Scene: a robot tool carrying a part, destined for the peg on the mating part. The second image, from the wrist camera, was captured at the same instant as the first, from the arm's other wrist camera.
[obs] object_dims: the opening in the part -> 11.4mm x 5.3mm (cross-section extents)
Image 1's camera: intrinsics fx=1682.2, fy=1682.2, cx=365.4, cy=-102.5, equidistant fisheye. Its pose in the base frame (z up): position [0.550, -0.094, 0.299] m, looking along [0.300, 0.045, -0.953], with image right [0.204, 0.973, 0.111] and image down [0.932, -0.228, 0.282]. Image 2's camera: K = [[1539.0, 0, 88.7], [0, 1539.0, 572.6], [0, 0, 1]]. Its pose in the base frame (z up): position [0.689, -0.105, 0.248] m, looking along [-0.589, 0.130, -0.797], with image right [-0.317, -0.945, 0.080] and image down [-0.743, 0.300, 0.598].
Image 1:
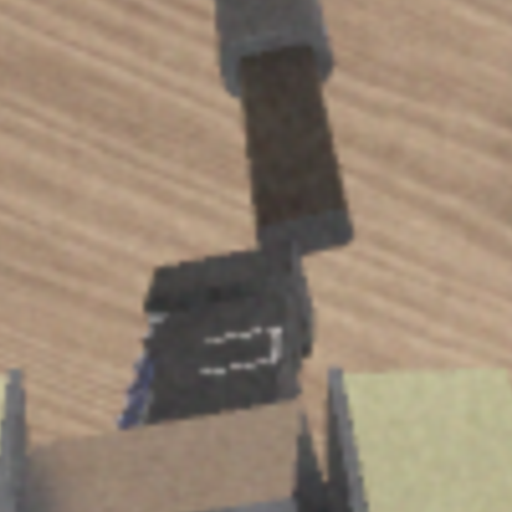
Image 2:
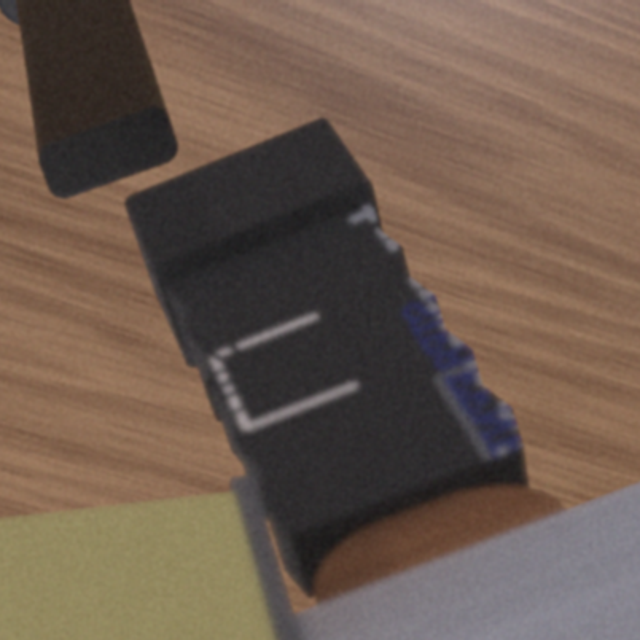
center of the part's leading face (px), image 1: [235, 293]
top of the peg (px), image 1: [305, 236]
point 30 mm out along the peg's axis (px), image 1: [329, 378]
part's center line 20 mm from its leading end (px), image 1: [218, 373]
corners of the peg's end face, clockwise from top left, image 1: [253, 228], [348, 206], [357, 243], [263, 265]
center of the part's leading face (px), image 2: [238, 208]
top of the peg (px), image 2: [108, 153]
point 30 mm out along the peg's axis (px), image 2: [150, 331]
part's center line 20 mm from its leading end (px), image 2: [326, 366]
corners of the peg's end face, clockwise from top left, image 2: [33, 148], [165, 101], [182, 158], [53, 203]
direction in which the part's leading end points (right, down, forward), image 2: [-0.21, -0.67, 0.71]
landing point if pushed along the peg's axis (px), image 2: [213, 142]
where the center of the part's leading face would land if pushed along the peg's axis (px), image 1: [230, 236]

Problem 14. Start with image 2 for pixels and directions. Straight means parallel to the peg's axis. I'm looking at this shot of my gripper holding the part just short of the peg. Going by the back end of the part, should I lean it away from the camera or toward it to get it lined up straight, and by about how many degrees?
Toward the camera, 9°

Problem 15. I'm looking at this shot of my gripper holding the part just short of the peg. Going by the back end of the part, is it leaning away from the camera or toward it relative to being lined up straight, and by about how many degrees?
Away from the camera, 9°

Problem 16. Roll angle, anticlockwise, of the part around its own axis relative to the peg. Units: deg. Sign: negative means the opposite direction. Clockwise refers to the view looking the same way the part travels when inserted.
0

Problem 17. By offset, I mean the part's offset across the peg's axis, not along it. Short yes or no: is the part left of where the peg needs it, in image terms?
No

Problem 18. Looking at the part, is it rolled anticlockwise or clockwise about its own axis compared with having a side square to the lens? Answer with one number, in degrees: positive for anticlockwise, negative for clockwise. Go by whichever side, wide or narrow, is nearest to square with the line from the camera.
-11

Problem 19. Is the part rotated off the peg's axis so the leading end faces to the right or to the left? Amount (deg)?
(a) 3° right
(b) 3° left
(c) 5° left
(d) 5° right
c

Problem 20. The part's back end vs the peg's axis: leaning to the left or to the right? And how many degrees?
5° right
